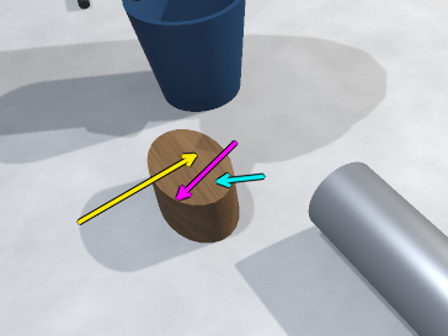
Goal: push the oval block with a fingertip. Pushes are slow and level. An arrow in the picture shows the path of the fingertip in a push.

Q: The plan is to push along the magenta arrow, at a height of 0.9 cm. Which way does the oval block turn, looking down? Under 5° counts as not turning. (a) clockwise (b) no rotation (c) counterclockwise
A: c
